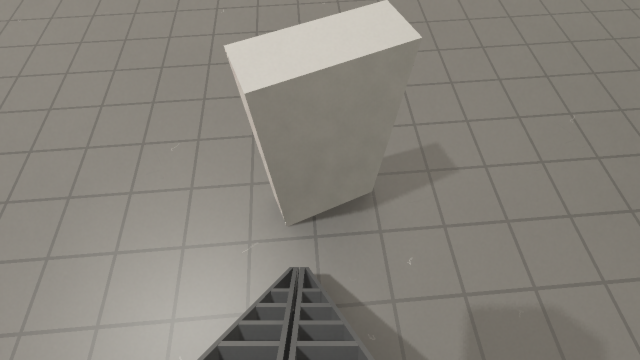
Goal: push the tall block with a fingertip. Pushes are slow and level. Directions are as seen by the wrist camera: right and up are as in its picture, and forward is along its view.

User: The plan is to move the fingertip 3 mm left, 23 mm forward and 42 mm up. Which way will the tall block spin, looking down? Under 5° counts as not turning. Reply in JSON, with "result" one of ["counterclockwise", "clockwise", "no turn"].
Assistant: {"result": "clockwise"}

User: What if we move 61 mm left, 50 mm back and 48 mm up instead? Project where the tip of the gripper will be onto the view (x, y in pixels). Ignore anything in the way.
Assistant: (51, 159)
